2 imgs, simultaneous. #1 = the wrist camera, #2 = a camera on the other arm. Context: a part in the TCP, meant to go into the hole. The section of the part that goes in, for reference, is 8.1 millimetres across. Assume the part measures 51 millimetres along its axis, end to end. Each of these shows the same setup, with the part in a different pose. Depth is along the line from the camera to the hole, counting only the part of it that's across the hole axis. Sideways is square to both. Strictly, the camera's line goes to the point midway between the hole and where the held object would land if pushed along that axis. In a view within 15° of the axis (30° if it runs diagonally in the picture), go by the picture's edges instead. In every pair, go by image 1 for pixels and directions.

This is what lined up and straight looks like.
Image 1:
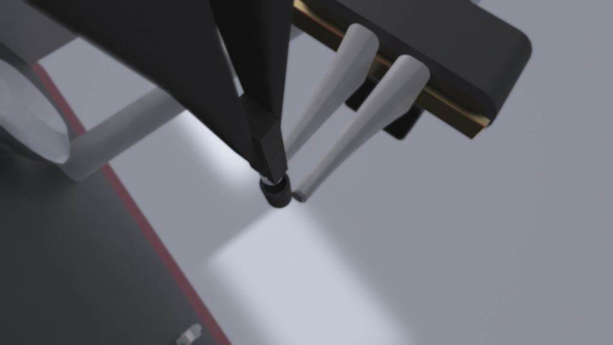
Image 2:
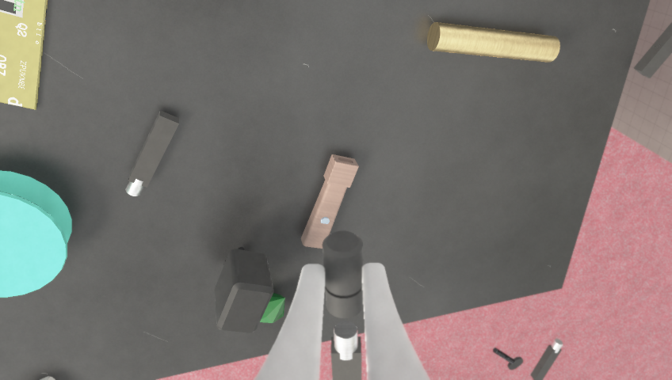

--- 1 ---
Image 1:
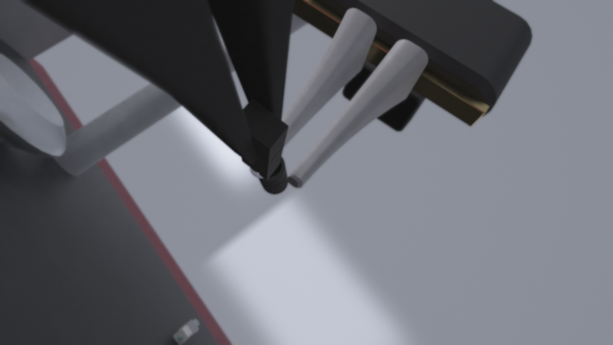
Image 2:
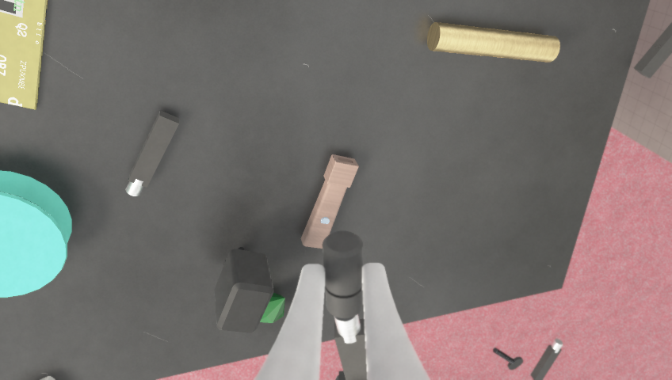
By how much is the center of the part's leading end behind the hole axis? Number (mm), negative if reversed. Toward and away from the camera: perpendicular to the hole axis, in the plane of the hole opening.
-2

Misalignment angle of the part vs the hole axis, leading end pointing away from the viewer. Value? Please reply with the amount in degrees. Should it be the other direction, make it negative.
7

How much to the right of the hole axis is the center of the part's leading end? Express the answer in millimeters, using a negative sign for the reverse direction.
-3
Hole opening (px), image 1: [269, 165]

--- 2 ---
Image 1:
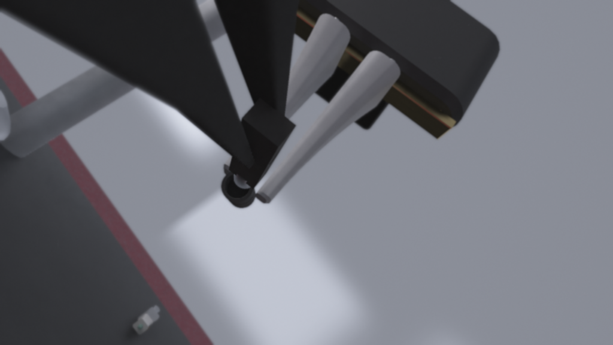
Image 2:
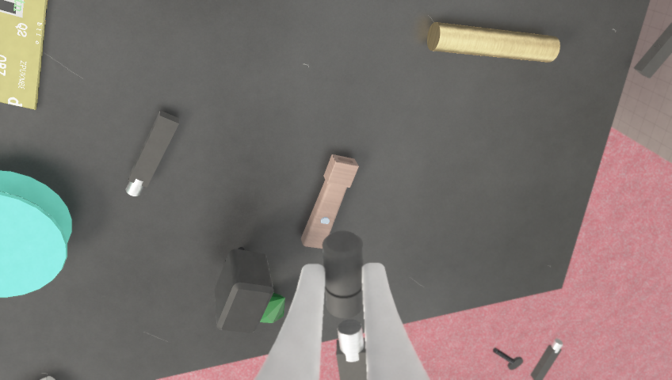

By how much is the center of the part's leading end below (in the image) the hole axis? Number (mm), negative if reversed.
-2

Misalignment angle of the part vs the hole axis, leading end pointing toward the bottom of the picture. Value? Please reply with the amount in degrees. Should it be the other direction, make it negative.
5

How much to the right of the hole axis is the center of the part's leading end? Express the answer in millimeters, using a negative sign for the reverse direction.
3
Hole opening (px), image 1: [237, 186]

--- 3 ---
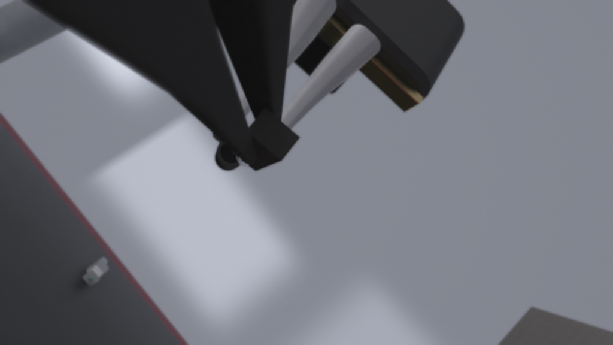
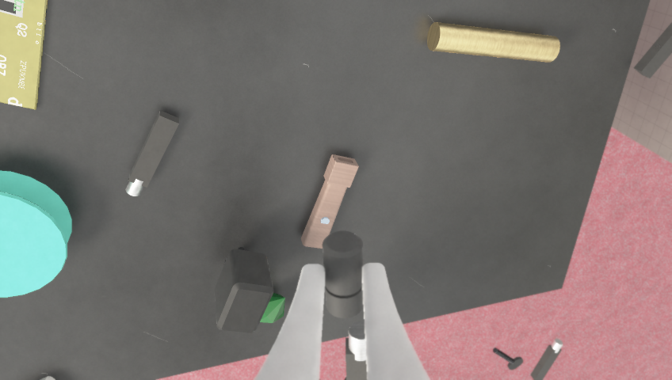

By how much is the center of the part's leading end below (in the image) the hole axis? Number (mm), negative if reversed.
3

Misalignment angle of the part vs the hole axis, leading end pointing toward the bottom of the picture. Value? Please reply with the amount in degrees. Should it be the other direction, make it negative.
0

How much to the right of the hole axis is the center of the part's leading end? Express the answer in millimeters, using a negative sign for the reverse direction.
4
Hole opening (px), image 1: [232, 151]

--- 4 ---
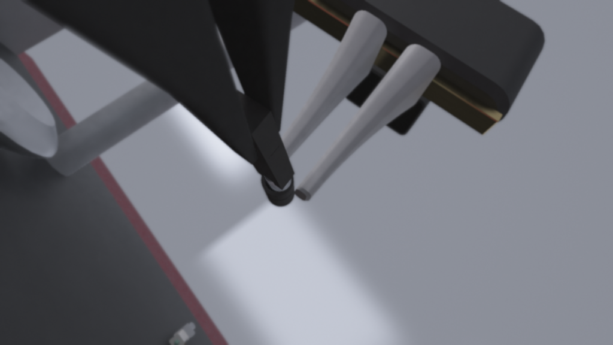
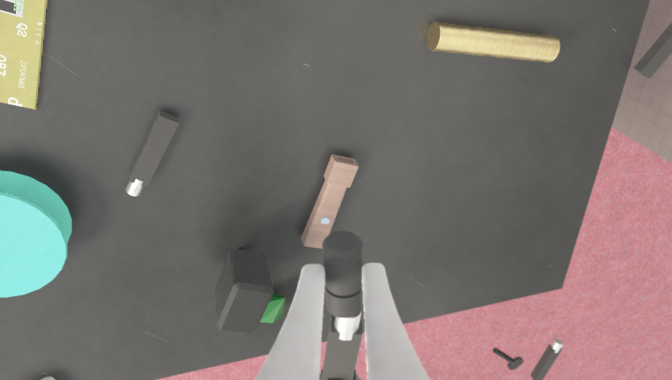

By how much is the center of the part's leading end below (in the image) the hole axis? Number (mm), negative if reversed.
1

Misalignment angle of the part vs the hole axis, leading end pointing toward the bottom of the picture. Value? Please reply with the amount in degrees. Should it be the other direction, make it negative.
5

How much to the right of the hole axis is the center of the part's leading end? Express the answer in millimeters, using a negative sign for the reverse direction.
1
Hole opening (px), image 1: [277, 179]
